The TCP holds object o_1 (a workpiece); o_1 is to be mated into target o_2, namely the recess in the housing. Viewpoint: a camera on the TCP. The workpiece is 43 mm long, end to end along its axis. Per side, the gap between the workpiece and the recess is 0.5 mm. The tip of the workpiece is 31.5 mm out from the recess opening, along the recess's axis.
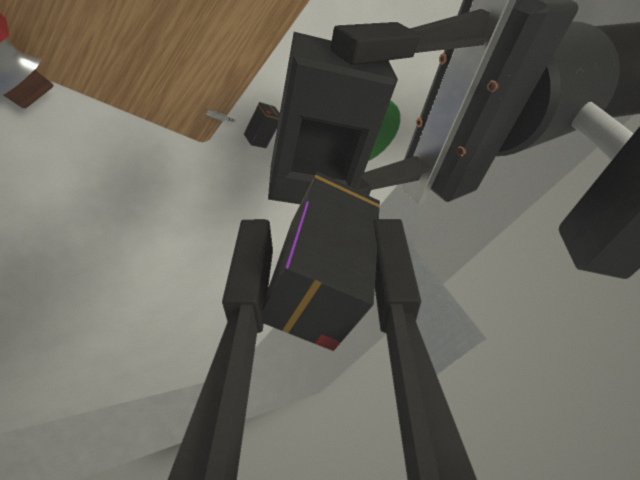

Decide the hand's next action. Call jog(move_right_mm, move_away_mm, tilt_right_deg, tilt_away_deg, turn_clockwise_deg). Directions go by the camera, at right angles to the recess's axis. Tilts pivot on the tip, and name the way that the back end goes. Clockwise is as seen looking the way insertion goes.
jog(-0.7, -2.3, 11, 5, -10)
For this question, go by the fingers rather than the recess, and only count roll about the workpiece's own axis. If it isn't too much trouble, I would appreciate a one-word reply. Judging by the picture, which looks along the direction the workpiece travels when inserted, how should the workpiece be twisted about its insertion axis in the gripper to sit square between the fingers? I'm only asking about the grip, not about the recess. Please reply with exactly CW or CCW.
CCW
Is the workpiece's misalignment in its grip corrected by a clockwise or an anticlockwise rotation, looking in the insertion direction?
Anticlockwise
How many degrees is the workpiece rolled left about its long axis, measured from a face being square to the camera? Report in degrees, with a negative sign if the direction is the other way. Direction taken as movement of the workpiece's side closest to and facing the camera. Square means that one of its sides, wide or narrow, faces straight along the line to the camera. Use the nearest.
-15.1
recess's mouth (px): [325, 154]
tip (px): [333, 211]
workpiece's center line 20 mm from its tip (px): [325, 251]
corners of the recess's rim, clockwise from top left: [302, 121], [362, 133], [345, 183], [290, 174]
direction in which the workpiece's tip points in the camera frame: [0.15, -0.63, 0.76]
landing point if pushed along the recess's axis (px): [327, 159]
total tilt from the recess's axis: 11.9 degrees
